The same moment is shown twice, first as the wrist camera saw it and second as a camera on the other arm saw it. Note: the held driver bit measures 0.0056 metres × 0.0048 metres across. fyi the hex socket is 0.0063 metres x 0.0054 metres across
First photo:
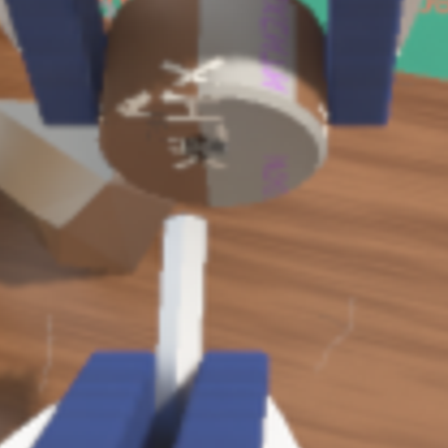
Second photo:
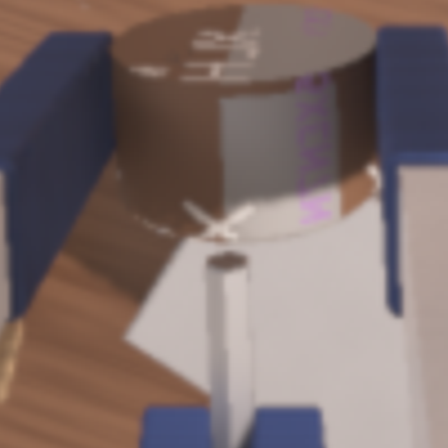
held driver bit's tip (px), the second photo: [226, 260]
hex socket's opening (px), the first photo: [202, 150]
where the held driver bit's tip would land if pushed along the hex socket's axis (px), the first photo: [189, 160]
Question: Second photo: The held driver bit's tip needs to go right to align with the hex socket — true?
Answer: yes
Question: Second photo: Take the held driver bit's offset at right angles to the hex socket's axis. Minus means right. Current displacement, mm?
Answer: 2 mm
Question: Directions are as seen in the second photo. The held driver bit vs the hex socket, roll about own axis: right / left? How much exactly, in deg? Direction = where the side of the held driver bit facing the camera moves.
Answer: Hard to tell from this view: somewhere between 19.0 degrees left and 24.0 degrees right. A closer look or another angle would help.
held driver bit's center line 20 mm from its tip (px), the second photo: [233, 422]
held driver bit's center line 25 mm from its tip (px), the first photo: [176, 420]
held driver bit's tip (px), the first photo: [186, 222]
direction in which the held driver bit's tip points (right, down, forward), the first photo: [0.01, -0.86, 0.51]
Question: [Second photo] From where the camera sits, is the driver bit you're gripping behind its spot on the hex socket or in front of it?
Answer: Behind
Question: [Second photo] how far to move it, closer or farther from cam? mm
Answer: closer, 3 mm
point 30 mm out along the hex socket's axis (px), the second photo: [247, 444]
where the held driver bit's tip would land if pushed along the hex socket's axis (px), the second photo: [223, 185]
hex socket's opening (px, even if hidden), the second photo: [237, 194]
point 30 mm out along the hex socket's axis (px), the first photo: [192, 379]
